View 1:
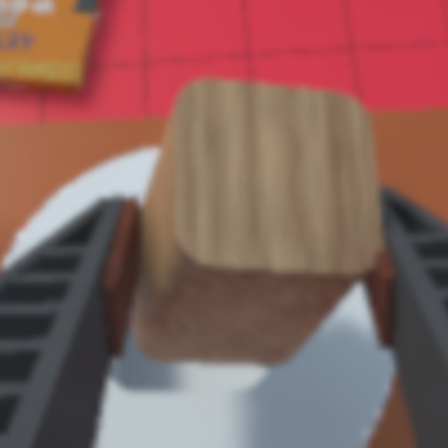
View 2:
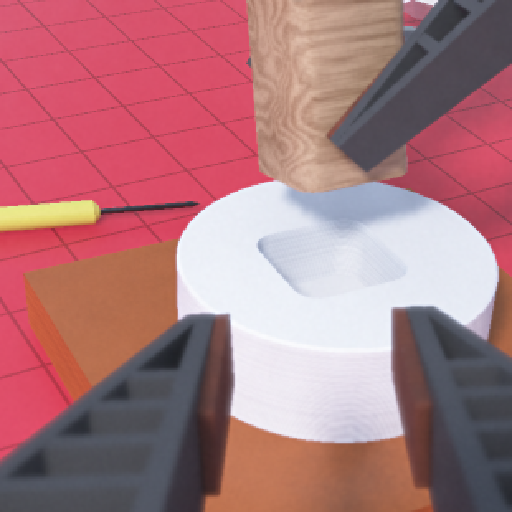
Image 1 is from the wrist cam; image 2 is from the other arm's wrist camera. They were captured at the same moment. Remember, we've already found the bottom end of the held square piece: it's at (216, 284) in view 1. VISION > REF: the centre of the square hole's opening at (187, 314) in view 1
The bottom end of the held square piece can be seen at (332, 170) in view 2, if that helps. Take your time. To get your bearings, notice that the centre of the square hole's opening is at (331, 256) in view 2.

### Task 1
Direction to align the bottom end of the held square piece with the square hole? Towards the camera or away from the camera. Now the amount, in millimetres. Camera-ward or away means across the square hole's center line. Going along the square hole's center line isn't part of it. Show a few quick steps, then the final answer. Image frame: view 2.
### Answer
View 2: leading end at (332, 170), square hole at (331, 256)
View 1: leading end at (216, 284), square hole at (187, 314)
Let g be the gap along the axis, d the offset away from view 2's camera, and s the offset to the right in view 2
s ≈ -1.3 mm
In view 2 it looks 20.7 mm out along the axis: 0.85 g + 0.53 d = 20.7
In view 1 it looks 4.1 mm out along the axis: 0.36 g - 0.6 d - 0.71 s = 4.1
Solving: g = 20.1 mm, d = 6.8 mm
Answer: 6.8 mm towards
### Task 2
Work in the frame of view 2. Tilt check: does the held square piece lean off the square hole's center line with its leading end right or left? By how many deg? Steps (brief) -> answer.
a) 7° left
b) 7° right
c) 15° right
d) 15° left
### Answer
Leading end at (332, 170)
30 mm back along its center line: (326, 43)
If it were straight, that would be at (340, 52)
The difference has a component of 15.4 px left
At about 4.36 px/mm, that's 15.4 / 4.36 = 3.5 mm
Its back end leans asin(3.5 / 30) = 7° that way, so its leading end points right
Answer: b
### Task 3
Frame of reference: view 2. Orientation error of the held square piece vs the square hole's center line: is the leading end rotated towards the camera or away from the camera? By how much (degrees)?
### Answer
12° towards
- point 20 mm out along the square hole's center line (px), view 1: (179, 274)
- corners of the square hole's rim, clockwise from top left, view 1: (109, 244), (264, 238), (270, 388), (107, 393)
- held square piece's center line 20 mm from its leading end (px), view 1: (242, 238)
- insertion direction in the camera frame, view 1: [0.00, 0.39, 0.92]
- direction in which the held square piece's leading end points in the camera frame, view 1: [-0.25, 0.38, 0.89]
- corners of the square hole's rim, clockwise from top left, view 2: (248, 239), (354, 215), (416, 274), (305, 303)
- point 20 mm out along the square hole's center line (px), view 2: (336, 185)
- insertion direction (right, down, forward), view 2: [-0.07, 0.78, 0.63]
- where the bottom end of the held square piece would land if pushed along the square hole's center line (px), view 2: (327, 242)
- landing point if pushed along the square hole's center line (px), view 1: (221, 324)
